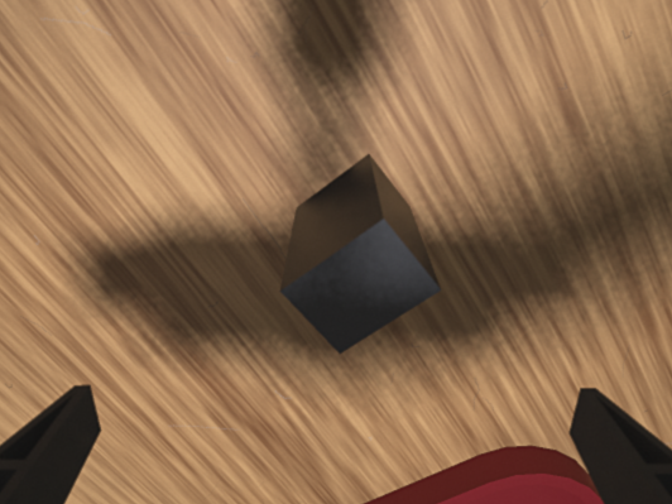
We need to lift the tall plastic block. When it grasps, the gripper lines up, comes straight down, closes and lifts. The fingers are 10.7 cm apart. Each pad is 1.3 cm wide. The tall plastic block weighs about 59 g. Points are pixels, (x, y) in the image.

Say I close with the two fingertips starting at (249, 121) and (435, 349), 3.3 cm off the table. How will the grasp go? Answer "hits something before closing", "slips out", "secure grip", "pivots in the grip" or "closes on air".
secure grip
